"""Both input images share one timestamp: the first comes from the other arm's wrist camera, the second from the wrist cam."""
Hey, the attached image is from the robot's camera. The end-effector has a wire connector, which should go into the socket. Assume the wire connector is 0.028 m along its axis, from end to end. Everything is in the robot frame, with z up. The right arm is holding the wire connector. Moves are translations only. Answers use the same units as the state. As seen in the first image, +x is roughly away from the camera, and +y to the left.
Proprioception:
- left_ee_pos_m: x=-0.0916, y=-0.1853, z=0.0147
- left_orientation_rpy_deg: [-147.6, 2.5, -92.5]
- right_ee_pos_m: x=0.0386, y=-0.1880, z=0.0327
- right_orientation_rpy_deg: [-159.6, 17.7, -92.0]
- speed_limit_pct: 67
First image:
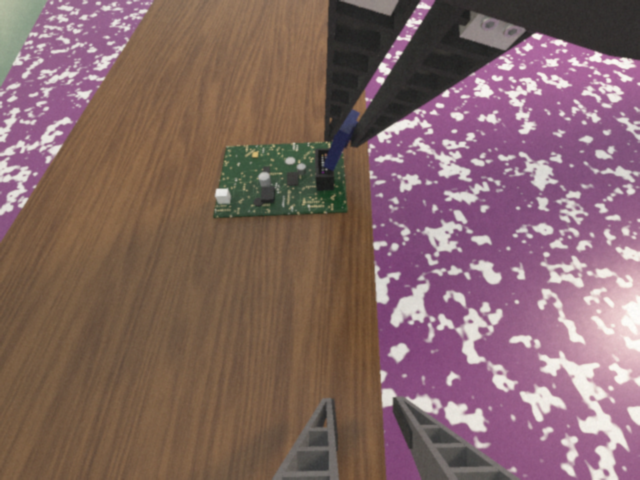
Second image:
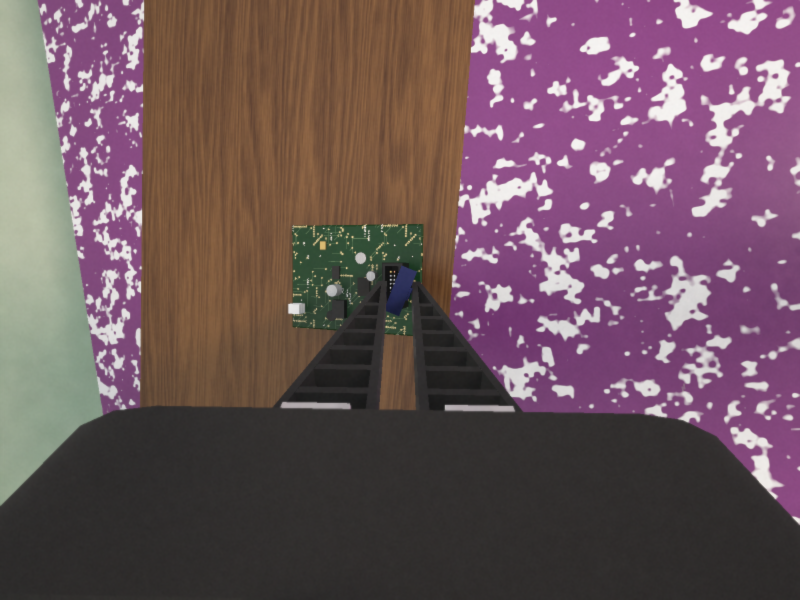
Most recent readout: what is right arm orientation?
[-159.6, 17.7, -92.0]

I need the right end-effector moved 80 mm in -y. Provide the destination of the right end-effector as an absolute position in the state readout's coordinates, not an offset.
x=0.0386, y=-0.2680, z=0.0327

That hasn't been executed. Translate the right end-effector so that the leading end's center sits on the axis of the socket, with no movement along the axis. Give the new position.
x=0.0388, y=-0.1828, z=0.0327
